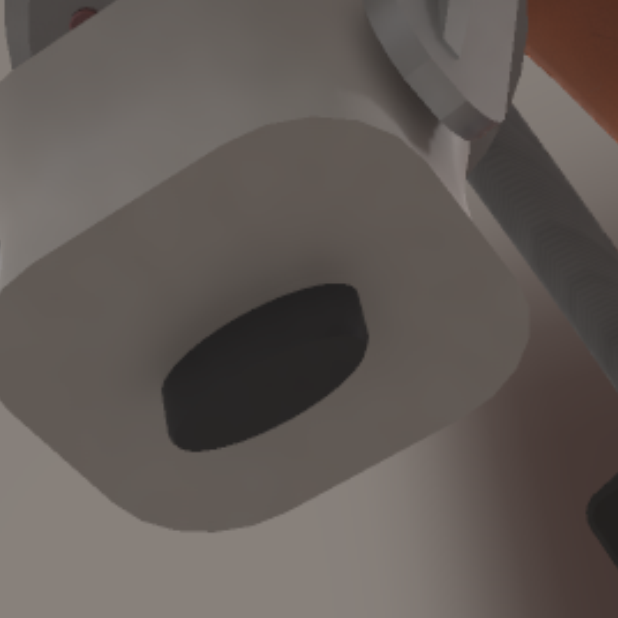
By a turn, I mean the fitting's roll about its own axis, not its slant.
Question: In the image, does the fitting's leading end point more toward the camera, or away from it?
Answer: Toward

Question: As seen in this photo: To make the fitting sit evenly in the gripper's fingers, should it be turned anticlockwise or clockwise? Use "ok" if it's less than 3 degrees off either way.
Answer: Anticlockwise
